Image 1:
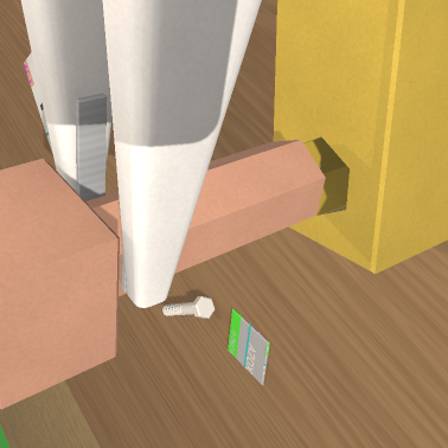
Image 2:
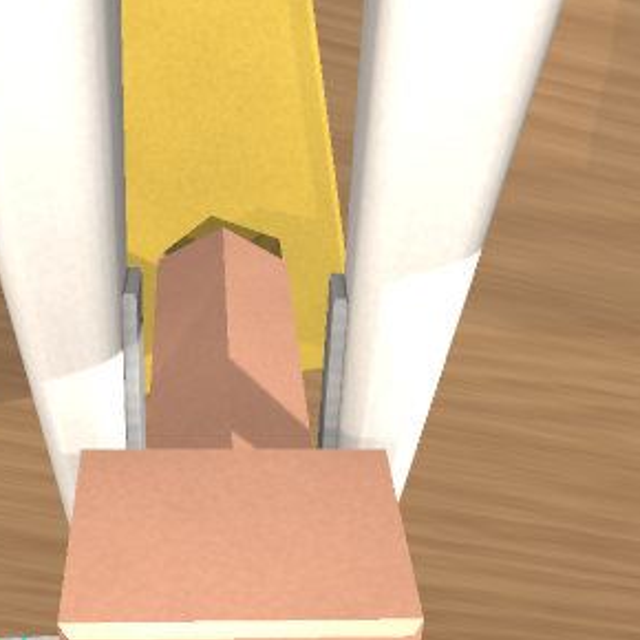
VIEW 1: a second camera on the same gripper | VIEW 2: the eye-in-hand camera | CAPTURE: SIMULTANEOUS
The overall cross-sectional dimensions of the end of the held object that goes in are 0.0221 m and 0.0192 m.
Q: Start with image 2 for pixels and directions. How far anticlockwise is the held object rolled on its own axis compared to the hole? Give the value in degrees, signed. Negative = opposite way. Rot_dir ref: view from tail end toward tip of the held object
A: -11
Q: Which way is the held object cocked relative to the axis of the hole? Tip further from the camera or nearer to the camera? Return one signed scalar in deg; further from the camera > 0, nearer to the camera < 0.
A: 0
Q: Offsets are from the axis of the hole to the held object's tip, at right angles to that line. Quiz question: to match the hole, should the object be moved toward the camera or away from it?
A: Away from it
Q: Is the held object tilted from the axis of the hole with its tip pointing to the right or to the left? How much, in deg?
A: 1° left
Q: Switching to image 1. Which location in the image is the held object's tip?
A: [293, 177]
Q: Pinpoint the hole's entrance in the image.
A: [319, 177]
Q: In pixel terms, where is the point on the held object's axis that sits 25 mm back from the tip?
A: [214, 206]
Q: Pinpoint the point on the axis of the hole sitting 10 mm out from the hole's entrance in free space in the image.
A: [290, 187]
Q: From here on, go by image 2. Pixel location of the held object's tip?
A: [221, 293]
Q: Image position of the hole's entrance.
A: [223, 279]
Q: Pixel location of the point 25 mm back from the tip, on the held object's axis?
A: [225, 384]
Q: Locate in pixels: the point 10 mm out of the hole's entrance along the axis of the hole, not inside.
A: [223, 310]
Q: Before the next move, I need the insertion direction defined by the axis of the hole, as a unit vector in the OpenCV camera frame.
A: [-0.04, -0.56, 0.83]
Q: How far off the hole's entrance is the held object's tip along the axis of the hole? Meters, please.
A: 0.0093 m
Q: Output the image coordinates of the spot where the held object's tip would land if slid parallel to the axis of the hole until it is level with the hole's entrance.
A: [222, 265]
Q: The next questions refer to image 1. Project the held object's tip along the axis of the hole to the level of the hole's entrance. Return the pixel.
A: [320, 168]
